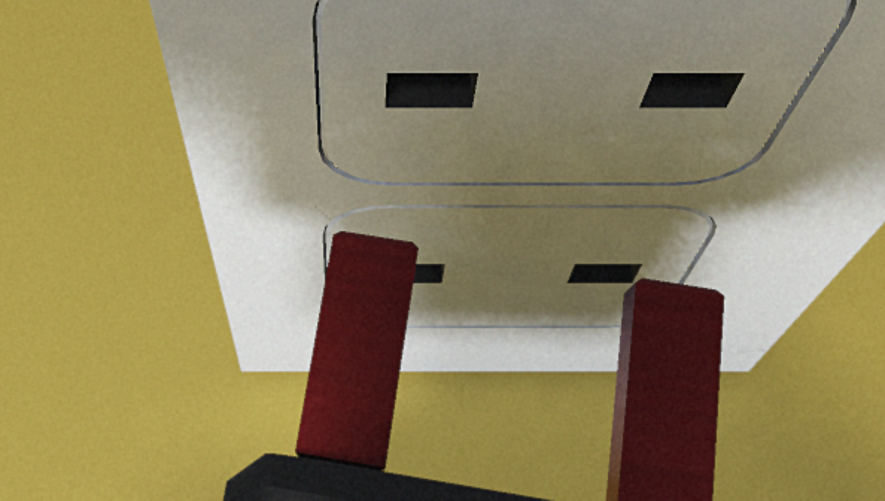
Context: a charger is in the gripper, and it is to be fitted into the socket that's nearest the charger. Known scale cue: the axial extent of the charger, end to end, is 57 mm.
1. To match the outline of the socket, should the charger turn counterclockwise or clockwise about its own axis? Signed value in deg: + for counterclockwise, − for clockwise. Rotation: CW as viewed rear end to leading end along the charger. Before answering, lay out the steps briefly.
Across its leading end, its midline runs from (335, 234) to (716, 294)
Matched to the socket, that would run from (335, 234) to (716, 294)
So it's rolled about 0°
Final answer: 0

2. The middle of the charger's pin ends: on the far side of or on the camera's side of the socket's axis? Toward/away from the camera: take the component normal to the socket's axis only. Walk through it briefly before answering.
Leading end at (523, 264), socket at (560, 90)
Gap along the axis ≈ 17.6 mm
Pushed straight in, it lands at (506, 68)
Its miss has a component of 28.4 px towards the camera
Scale that way ≈ 6.69 px/mm
Offset = 28.4 / 6.69 = 4.2 mm
Final answer: camera's side

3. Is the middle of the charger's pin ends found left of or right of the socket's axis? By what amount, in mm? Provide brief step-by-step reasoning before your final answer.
Leading end at (523, 264), socket at (560, 90)
Gap along the axis ≈ 17.6 mm
Pushed straight in, it lands at (506, 68)
Its miss has a component of 51.5 px left
Scale that way ≈ 12.19 px/mm
Offset = 51.5 / 12.19 = 4.2 mm
Final answer: left, 4.2 mm

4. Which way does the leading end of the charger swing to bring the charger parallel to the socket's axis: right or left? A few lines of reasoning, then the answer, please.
Leading end at (523, 264)
10 mm back along its center line: (507, 400)
If it were straight, that would be at (535, 396)
The difference has a component of 28.6 px left
At about 14.36 px/mm, that's 28.6 / 14.36 = 2.0 mm
Its rear end leans asin(2.0 / 10) = 12° that way, so its leading end points right
Final answer: left

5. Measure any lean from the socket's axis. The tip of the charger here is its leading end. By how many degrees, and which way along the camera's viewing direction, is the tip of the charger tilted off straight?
9° toward the camera
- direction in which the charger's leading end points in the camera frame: [0.16, -0.93, 0.32]
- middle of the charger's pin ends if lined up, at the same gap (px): (582, 282)
